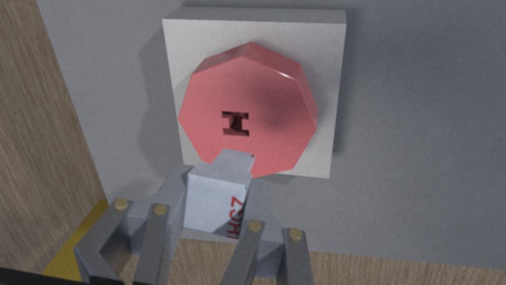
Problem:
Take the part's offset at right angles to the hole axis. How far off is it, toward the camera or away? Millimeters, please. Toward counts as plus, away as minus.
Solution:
+5 mm

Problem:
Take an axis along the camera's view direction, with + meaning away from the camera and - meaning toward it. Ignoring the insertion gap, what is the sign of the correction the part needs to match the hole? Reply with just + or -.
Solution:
+

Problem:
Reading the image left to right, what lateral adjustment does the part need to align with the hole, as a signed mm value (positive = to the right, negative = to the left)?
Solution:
-11 mm

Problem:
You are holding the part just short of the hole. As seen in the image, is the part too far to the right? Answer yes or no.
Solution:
Yes

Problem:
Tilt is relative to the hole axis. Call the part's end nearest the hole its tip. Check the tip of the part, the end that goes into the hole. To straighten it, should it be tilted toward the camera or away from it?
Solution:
Toward the camera

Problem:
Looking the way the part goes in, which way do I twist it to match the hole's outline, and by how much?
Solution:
Counterclockwise, 7°

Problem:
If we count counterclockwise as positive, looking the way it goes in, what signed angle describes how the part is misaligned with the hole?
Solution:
-7°
